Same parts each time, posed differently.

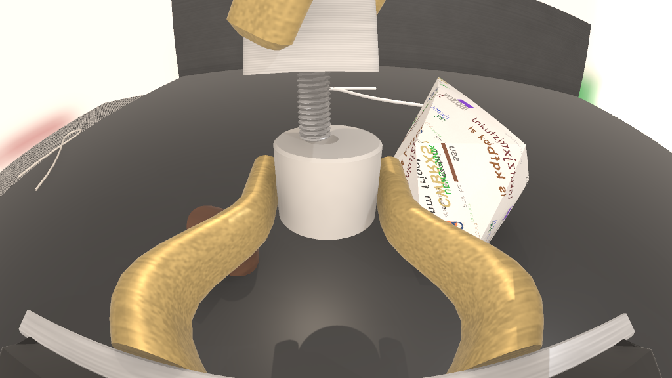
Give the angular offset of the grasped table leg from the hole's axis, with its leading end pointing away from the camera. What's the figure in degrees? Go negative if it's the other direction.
2

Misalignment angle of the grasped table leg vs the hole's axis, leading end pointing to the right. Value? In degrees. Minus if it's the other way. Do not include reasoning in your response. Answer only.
1

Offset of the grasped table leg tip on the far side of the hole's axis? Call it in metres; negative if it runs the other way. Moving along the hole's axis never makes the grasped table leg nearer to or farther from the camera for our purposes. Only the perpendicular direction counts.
0.0011
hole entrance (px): (321, 138)
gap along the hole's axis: 0.0003 m

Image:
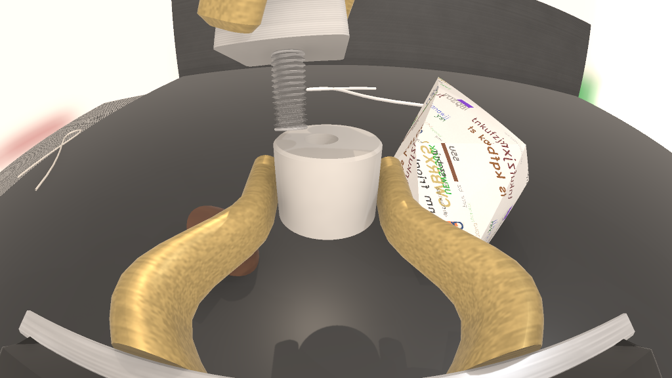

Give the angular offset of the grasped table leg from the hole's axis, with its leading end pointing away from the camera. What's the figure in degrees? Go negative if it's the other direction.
-14

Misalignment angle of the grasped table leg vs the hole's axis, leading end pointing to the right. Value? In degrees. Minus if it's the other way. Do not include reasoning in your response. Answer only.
2

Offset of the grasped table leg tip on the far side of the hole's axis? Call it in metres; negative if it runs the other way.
-0.0037
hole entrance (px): (321, 138)
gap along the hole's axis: 0.0036 m

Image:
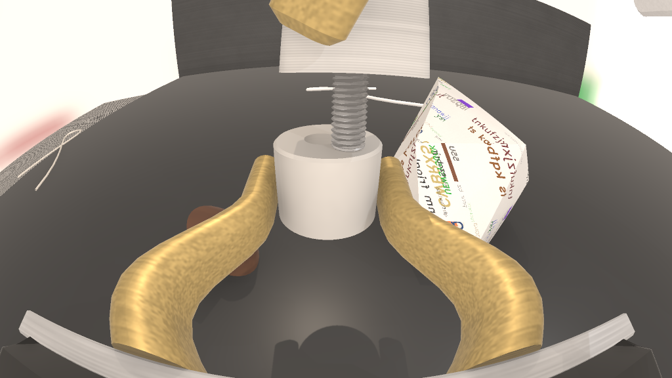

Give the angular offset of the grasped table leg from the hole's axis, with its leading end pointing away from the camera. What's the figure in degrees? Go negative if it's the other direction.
0

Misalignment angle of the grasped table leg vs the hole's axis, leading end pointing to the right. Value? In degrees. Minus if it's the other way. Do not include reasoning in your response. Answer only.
0

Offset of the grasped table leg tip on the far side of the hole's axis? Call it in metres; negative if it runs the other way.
-0.0052
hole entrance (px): (321, 138)
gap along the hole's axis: 0.0001 m

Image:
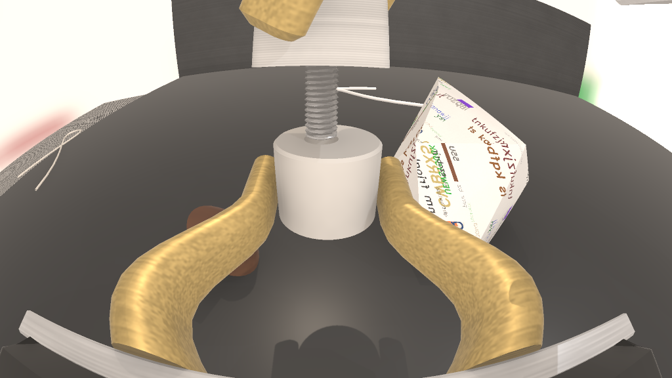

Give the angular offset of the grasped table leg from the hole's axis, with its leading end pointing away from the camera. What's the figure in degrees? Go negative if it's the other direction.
0

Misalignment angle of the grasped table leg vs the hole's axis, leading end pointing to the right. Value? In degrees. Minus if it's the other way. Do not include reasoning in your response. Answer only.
0

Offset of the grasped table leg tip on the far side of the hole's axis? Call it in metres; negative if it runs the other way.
0.0000
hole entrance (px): (321, 138)
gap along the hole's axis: 0.0009 m

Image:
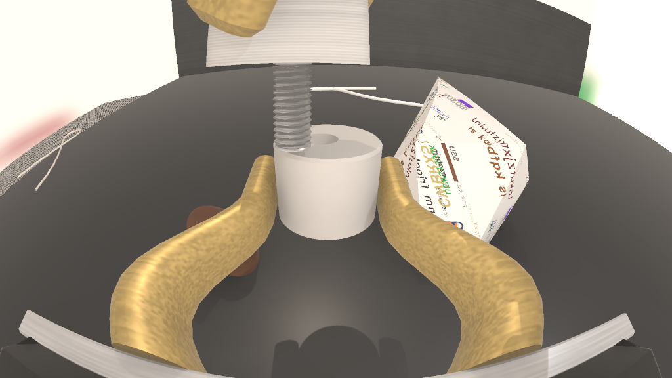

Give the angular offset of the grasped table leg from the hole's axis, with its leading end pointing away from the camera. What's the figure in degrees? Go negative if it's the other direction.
-2

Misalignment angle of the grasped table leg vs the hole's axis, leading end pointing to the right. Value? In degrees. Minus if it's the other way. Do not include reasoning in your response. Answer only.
-1

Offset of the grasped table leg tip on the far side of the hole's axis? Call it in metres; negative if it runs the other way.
-0.0097
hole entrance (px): (321, 138)
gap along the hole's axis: 0.0017 m

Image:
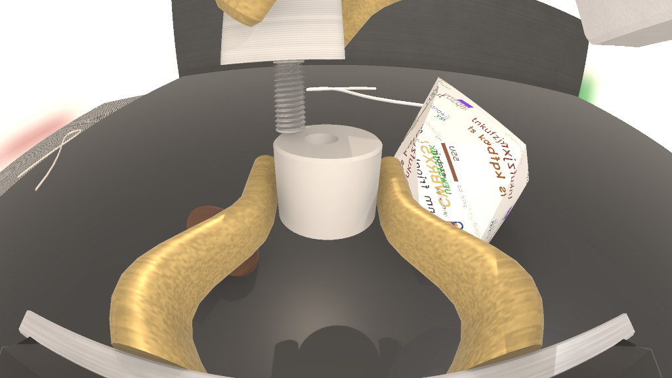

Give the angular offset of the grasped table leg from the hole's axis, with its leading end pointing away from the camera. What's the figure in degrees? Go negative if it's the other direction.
-3

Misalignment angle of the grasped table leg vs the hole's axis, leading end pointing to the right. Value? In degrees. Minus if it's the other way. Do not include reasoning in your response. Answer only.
1

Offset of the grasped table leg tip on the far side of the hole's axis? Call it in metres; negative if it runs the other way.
0.0043
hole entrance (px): (321, 138)
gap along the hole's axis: 0.0011 m

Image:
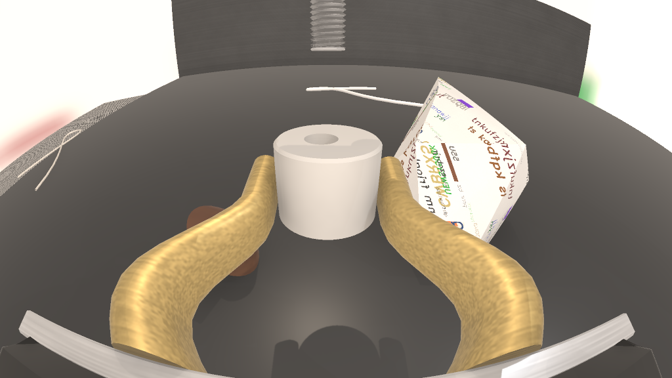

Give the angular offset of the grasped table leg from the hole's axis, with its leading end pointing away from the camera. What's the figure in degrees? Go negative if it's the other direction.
-3

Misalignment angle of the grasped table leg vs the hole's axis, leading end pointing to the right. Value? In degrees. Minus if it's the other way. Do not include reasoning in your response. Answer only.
1

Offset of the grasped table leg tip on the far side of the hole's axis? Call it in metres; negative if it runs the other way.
-0.0004
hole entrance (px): (321, 138)
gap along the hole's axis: 0.0214 m

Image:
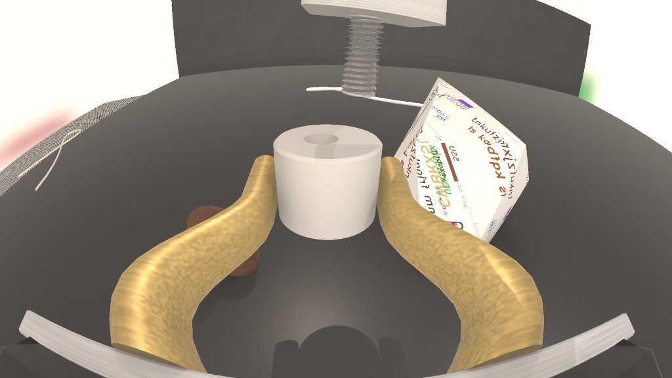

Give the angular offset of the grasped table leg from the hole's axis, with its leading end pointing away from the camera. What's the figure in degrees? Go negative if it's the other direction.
2

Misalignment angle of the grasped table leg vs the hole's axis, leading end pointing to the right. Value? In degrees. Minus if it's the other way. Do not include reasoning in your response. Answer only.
-4

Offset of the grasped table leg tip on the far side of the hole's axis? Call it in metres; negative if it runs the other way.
-0.0016
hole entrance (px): (321, 138)
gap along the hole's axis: 0.0118 m
